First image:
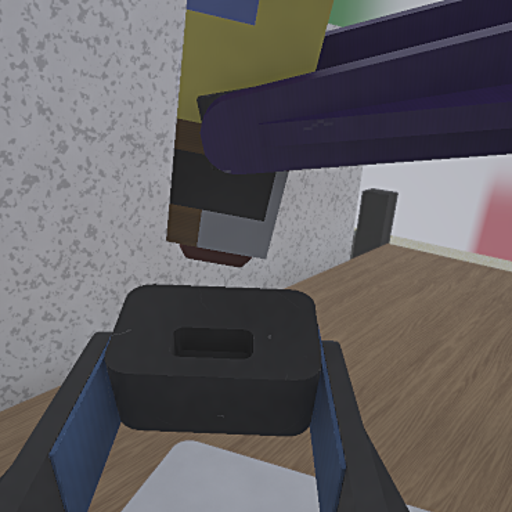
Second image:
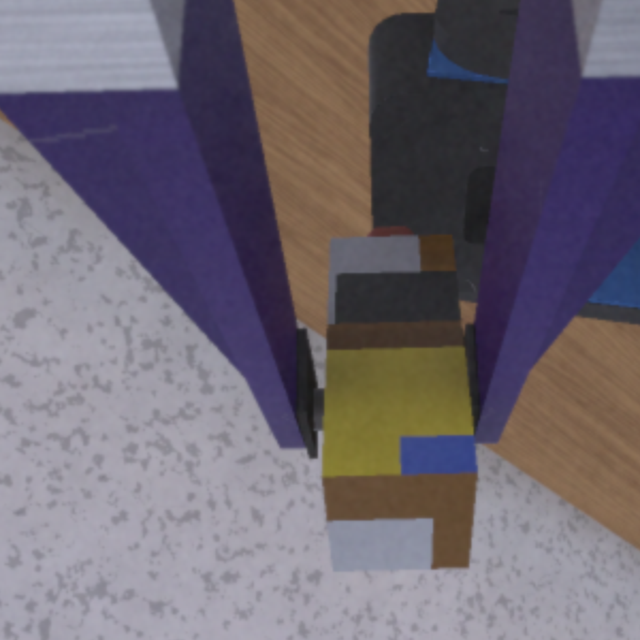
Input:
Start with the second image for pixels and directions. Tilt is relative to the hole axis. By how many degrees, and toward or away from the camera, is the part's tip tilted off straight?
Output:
10 degrees, away from the camera.

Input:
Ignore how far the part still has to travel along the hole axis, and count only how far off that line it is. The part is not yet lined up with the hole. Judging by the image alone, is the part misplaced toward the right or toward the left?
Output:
Toward the left
